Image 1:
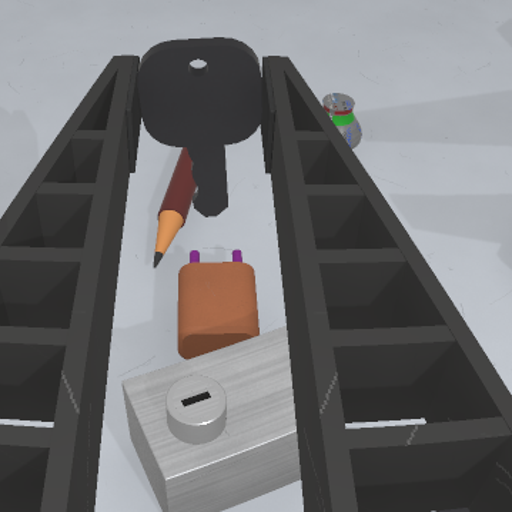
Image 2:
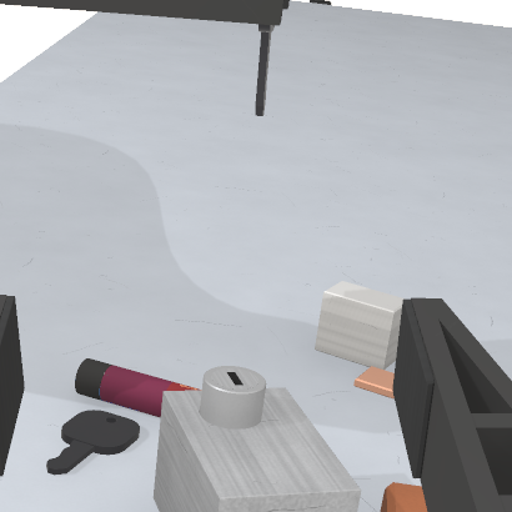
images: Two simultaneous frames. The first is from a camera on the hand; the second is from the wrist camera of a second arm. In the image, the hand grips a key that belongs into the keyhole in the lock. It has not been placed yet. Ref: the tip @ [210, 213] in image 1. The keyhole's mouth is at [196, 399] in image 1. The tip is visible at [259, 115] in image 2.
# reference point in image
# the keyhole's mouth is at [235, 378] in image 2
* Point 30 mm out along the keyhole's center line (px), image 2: [246, 285]
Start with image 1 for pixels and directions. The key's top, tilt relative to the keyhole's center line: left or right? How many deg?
Left, 3.5°
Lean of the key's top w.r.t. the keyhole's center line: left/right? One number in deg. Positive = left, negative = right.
3.5
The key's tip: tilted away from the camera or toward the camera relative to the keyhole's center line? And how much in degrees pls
Away, 2.4°
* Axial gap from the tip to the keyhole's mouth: 79.9 mm
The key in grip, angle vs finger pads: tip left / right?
Right
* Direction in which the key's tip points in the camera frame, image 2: [-0.07, 0.92, 0.38]
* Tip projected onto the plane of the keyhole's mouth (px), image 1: [210, 404]
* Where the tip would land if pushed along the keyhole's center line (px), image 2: [227, 383]
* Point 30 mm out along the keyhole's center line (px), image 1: [194, 340]
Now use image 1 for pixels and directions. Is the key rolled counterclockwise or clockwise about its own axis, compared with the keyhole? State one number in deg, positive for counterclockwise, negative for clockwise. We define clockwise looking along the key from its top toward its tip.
-22.9
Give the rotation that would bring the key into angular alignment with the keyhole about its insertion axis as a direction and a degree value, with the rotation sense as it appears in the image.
anticlockwise 22.9 deg
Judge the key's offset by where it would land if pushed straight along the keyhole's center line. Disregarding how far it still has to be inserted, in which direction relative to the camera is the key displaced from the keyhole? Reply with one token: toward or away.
toward
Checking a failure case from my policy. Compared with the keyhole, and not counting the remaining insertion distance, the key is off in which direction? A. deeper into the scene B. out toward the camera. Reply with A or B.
B
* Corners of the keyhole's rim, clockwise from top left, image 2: [226, 372], [234, 372], [243, 385], [235, 385]
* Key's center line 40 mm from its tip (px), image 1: [198, 70]
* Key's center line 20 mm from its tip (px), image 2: [266, 37]
